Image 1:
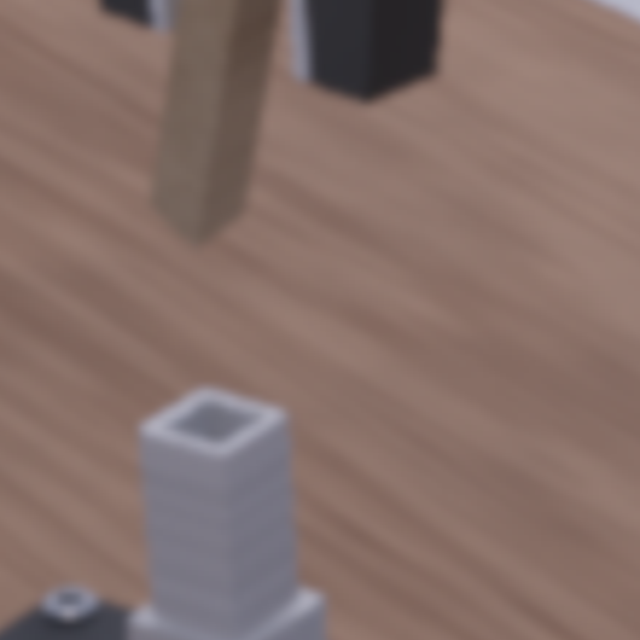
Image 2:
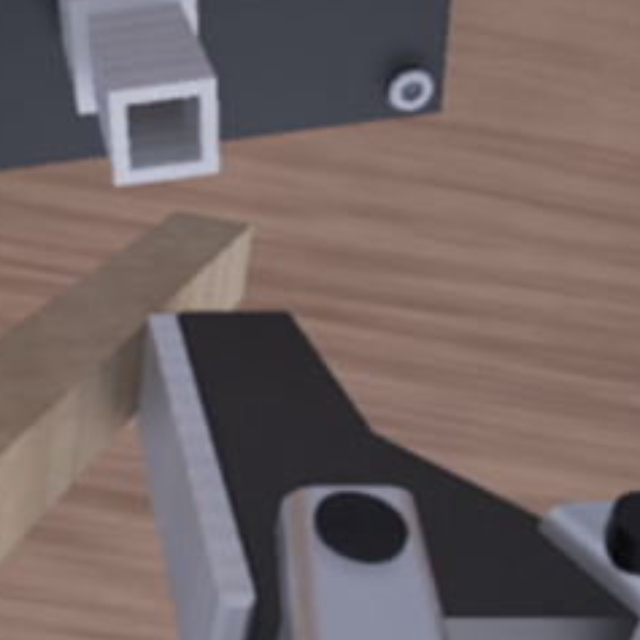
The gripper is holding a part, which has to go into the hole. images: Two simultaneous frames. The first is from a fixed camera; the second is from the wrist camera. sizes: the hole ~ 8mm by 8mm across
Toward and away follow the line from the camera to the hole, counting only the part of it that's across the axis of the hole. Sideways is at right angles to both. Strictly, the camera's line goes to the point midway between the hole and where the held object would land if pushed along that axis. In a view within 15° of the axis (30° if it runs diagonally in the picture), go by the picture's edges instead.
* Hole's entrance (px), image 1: [213, 421]
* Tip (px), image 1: [196, 210]
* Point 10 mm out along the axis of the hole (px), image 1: [207, 336]
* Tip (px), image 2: [209, 254]
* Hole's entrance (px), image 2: [164, 133]
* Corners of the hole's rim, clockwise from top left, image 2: [125, 105], [200, 94], [202, 160], [130, 170]
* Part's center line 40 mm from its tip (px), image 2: [31, 412]
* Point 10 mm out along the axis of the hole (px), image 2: [180, 178]
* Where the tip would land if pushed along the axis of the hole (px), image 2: [166, 132]
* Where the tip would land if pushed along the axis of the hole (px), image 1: [211, 421]
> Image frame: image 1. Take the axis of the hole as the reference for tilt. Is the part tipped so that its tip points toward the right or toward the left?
Its tip points toward the left.
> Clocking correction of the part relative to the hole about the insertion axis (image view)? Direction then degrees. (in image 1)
CCW 9 deg
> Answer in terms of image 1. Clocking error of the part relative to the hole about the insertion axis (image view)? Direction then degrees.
CW 9 deg
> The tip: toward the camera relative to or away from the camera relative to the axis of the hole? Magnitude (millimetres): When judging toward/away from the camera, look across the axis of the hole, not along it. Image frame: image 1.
0 mm
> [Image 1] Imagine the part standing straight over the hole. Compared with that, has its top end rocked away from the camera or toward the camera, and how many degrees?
Toward the camera, 31 degrees.
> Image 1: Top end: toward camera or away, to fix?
away
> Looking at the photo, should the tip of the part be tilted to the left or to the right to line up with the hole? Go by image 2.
To the left.
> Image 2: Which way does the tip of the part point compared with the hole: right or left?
Right
